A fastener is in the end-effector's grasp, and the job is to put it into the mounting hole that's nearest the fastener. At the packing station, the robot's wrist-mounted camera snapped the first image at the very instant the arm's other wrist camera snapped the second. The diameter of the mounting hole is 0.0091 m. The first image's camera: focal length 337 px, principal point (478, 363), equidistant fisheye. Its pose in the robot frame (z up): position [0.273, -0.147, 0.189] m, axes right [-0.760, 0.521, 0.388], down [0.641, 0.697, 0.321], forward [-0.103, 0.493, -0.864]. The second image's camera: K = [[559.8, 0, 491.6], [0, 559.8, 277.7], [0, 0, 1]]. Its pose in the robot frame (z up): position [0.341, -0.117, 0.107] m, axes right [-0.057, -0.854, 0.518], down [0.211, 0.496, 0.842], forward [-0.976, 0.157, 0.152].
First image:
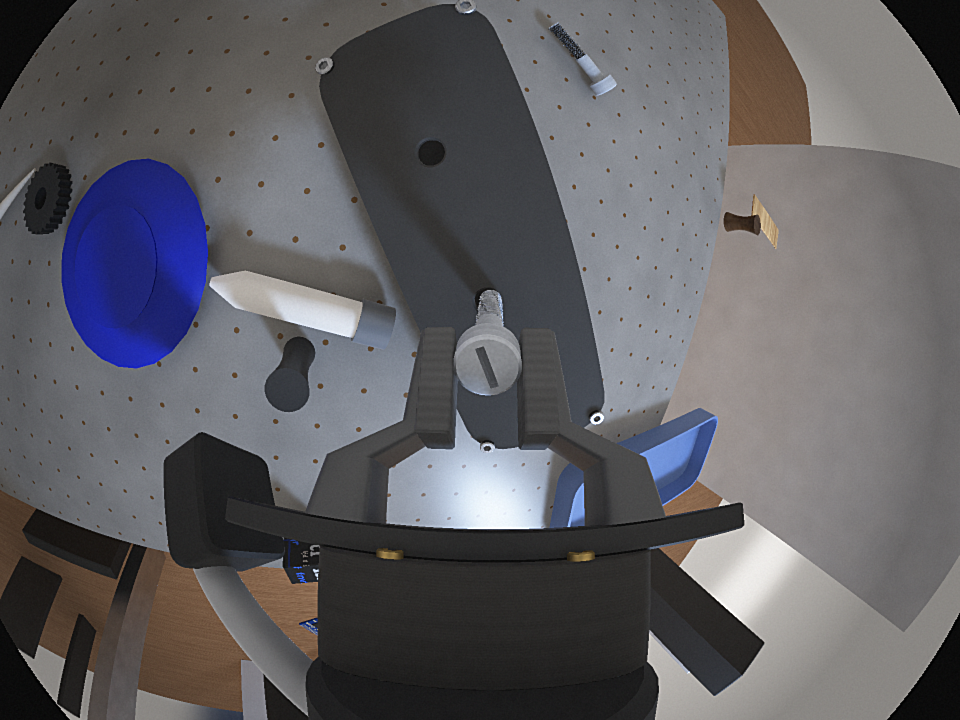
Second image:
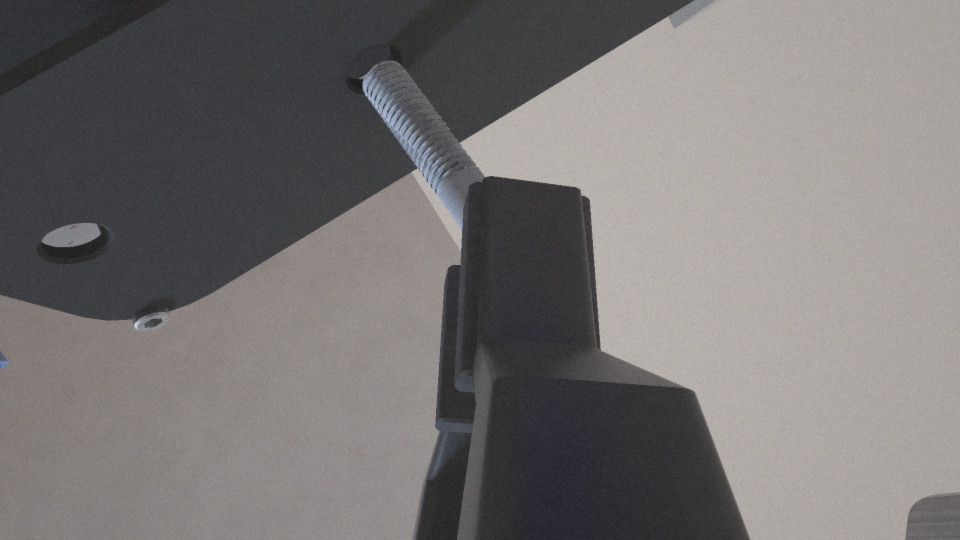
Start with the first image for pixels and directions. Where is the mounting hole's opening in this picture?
(487, 301)

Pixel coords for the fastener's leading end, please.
(490, 300)

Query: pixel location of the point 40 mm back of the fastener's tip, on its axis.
(488, 350)

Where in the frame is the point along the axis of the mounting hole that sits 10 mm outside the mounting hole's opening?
(487, 311)

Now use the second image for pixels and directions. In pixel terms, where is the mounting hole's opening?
(374, 69)

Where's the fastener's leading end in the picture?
(382, 78)

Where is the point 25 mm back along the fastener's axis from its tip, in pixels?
(461, 186)

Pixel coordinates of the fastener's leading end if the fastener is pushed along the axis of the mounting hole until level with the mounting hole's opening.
(379, 73)

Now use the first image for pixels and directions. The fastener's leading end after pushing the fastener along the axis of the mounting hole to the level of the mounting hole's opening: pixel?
(490, 299)

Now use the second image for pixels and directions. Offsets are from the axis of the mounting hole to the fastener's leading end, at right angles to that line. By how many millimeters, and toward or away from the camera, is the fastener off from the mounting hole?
1.5 mm away from the camera.

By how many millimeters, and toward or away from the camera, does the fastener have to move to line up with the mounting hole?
1.5 mm toward the camera.

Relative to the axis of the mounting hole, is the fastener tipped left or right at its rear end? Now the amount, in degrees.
Right, 1.7°

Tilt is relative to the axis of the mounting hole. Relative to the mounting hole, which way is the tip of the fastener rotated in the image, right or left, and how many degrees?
Left, 1.7 degrees

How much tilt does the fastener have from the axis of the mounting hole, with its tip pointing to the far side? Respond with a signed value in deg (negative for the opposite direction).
0.7

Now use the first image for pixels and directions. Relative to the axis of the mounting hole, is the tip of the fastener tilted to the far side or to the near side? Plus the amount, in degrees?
Far side, 1.2°

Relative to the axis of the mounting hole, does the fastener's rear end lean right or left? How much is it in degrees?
Left, 1.4°

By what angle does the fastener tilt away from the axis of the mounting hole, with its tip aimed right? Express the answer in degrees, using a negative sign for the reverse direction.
1.4
